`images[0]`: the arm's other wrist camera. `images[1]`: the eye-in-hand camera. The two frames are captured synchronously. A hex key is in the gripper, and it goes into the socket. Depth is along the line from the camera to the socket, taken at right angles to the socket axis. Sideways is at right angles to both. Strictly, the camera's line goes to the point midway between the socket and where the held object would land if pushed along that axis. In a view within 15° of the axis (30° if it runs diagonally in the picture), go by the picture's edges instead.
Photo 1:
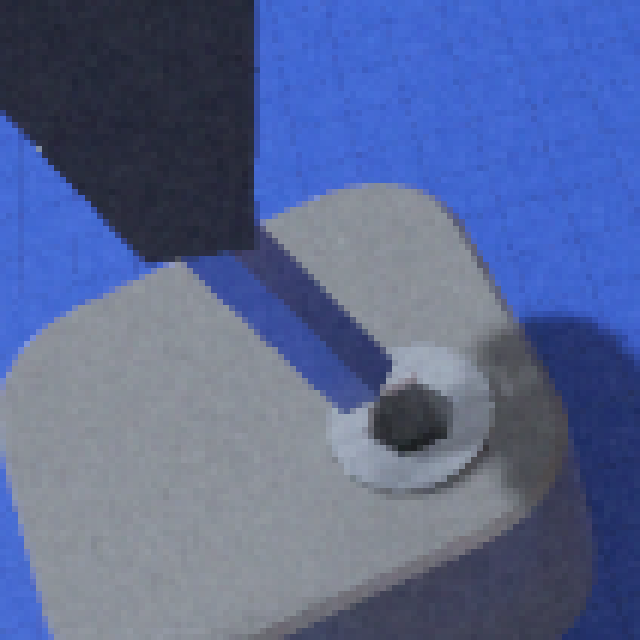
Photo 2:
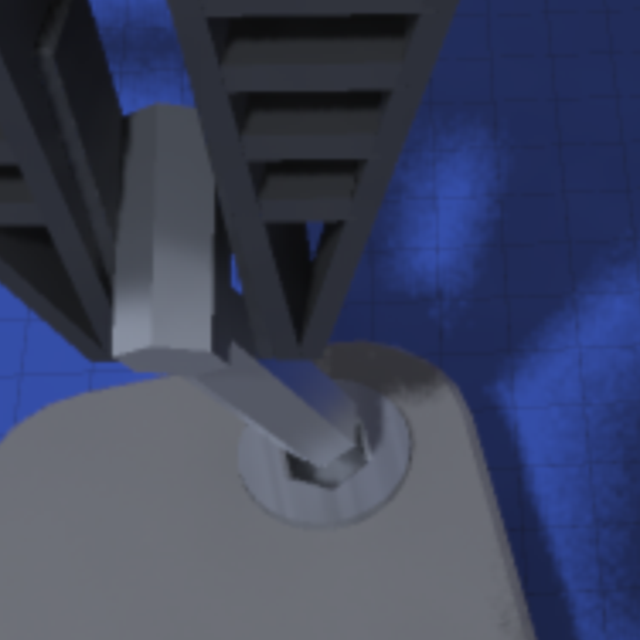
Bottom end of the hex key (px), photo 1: (362, 381)
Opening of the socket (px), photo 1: (410, 415)
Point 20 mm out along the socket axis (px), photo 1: (360, 284)
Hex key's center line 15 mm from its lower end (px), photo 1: (260, 282)
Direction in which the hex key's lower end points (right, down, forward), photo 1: [0.49, 0.56, 0.67]
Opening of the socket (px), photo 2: (324, 448)
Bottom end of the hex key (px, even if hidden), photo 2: (320, 427)
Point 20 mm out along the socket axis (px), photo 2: (295, 317)
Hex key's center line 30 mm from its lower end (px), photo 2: (204, 331)
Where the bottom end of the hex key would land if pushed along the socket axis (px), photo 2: (330, 474)
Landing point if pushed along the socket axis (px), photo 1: (382, 428)
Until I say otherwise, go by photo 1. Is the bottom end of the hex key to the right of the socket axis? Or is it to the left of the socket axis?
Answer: Left
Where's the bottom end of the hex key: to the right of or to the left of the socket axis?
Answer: Left
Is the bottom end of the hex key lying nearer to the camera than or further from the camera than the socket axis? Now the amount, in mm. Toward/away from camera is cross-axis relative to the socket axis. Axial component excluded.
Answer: Nearer, 0.2 mm
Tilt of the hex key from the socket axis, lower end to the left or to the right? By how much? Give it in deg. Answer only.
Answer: Right, 18.3°
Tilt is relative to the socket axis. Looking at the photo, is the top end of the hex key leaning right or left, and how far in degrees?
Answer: Left, 18.3°
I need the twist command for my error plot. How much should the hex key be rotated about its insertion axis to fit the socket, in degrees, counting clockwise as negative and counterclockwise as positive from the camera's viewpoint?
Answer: 14.9°
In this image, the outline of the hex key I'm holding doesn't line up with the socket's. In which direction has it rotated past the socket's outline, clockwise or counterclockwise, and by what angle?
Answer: Clockwise, 14.9°.
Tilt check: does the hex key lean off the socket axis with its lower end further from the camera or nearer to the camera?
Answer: Nearer
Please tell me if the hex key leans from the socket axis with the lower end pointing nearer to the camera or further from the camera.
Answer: Nearer
